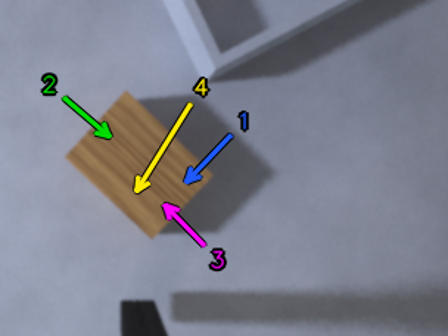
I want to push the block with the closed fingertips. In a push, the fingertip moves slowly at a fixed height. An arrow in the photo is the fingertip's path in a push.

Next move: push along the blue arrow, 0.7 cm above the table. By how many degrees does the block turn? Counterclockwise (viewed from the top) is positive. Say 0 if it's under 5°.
-25
